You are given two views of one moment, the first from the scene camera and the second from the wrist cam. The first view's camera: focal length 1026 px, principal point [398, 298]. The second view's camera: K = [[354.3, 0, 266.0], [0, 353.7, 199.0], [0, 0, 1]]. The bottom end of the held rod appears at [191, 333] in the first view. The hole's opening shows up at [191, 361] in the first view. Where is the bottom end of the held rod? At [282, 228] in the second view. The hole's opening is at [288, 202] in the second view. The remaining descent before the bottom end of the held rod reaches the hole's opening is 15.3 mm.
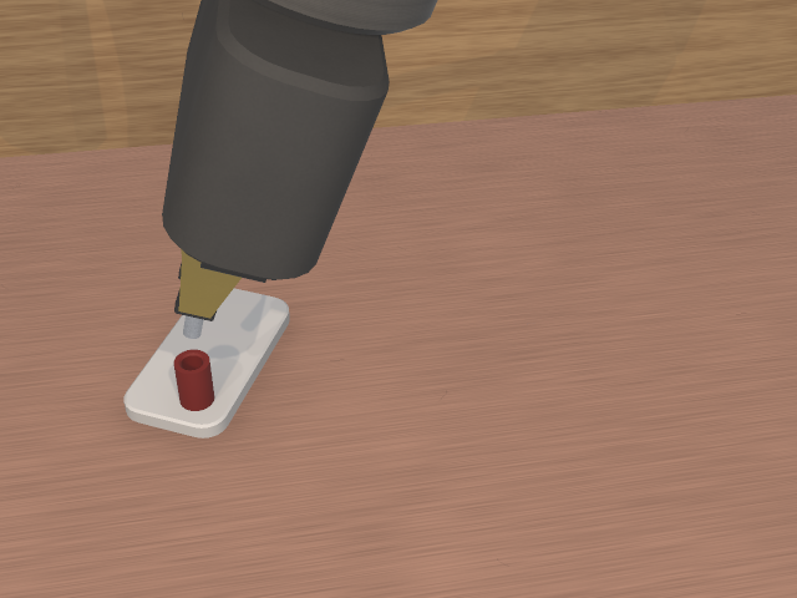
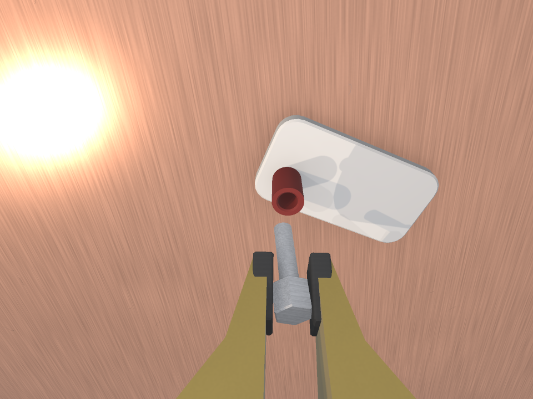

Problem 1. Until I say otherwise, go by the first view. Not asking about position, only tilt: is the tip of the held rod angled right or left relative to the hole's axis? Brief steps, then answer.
Tip at [191, 333]
10 mm back along its center line: [195, 310]
If it were straight, that would be at [188, 311]
The difference has a component of 7.4 px right
At about 3.02 px/mm, that's 7.4 / 3.02 = 2.5 mm
Its tail end leans asin(2.5 / 10) = 14° that way, so its tip points left
=> left
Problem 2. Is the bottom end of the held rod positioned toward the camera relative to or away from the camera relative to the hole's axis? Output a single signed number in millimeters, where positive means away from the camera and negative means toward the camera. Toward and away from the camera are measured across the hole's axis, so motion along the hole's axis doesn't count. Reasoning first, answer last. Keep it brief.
The first view: tip at [191, 333], hole at [191, 361]
The second view: tip at [282, 228], hole at [288, 202]
Let g be the gap along the axis, d the offset away from the first view's camera, and s the offset to the right in the first view
s ≈ 1.4 mm
In the first view it looks 9.5 mm out along the axis: 0.74 g + 0.68 d = 9.5
In the second view it looks -2.4 mm across the axis (right is positive): 1.0 d + 0.08 s = -2.4
Solving: g = 15.1 mm, d = -2.5 mm
=> -2.5
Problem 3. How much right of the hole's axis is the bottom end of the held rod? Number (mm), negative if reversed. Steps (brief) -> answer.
Tip at [191, 333], hole at [191, 361]
Gap along the axis ≈ 15.3 mm
Pushed straight in, it lands at [196, 365]
Its miss has a component of 4.2 px right
Scale that way ≈ 2.89 px/mm
Offset = 4.2 / 2.89 = 1.5 mm
=> 1.5
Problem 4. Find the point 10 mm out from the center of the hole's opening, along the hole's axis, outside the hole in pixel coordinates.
[188, 340]
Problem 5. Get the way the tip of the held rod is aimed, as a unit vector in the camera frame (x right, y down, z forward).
[-0.25, 0.81, 0.54]
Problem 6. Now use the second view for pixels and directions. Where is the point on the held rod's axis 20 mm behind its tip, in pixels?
[288, 276]
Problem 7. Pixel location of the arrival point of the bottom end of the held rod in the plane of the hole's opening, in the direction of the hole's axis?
[282, 205]
